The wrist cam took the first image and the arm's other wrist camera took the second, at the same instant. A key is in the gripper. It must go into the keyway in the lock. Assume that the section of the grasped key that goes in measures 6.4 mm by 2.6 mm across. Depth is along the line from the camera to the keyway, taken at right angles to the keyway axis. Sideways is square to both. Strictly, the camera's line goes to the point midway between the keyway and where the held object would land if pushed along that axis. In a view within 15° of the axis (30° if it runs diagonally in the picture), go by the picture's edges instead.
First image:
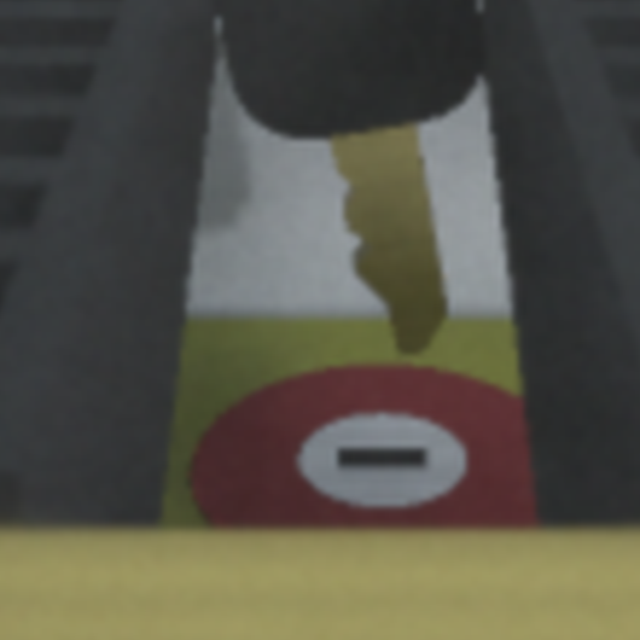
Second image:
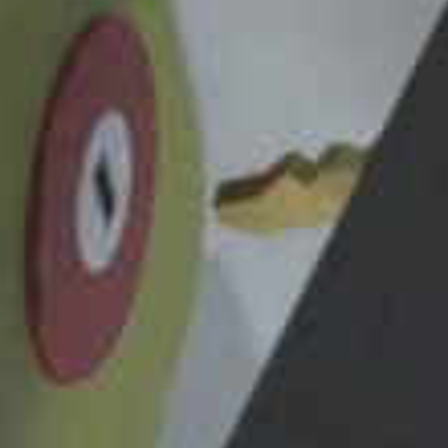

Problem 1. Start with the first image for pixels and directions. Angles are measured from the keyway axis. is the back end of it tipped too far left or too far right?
left
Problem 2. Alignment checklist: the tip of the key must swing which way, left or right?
left
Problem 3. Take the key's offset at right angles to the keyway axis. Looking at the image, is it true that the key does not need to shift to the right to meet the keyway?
Yes
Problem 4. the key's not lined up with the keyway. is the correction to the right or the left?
to the left
